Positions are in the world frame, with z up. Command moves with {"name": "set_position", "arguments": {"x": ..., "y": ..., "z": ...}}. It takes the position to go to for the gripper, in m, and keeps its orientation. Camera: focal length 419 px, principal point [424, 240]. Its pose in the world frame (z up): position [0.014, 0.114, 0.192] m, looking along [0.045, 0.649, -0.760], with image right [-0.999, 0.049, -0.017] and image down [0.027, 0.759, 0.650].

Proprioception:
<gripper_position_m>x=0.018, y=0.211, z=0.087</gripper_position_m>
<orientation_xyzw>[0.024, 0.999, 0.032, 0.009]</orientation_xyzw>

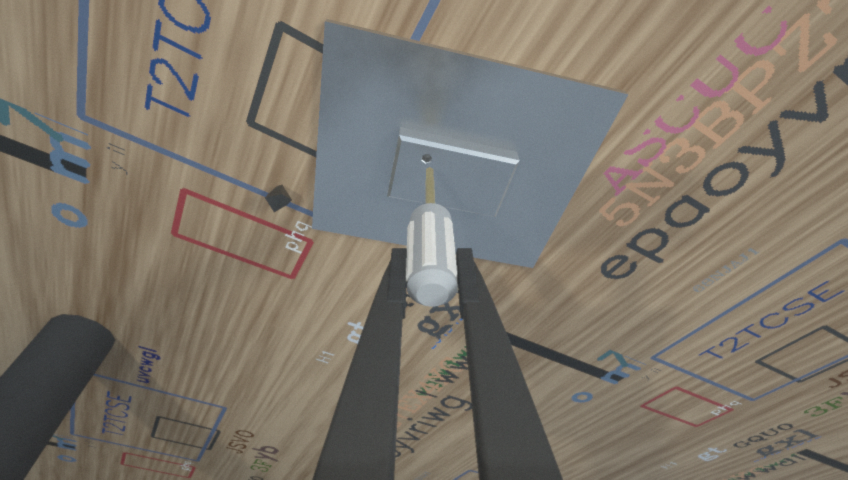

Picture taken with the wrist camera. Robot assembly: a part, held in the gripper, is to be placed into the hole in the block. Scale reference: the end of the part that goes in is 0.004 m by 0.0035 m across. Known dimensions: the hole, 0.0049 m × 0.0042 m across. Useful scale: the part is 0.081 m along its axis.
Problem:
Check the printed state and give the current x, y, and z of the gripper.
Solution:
x=0.018, y=0.211, z=0.087
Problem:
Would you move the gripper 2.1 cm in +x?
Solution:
{"name": "set_position", "arguments": {"x": 0.039, "y": 0.211, "z": 0.087}}
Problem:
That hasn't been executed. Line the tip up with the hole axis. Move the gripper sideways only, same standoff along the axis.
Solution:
{"name": "set_position", "arguments": {"x": 0.019, "y": 0.211, "z": 0.087}}
